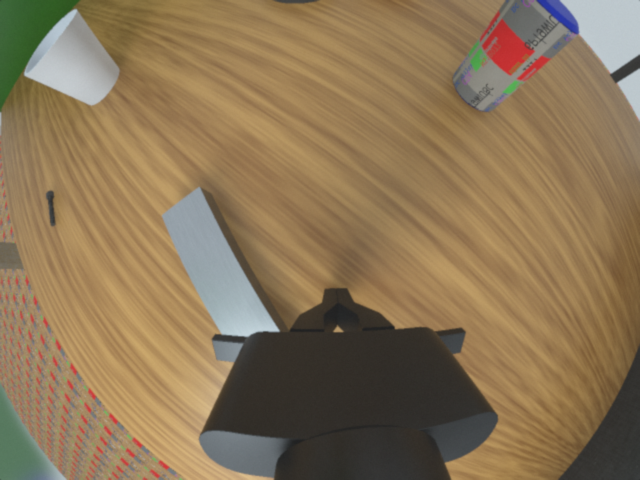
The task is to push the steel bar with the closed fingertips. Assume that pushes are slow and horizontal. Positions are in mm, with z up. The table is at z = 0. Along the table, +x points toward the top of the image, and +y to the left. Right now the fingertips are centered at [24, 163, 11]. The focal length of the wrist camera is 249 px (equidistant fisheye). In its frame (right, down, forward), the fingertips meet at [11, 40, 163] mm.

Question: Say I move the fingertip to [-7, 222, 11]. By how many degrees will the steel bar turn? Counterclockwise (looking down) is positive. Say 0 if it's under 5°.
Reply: -26
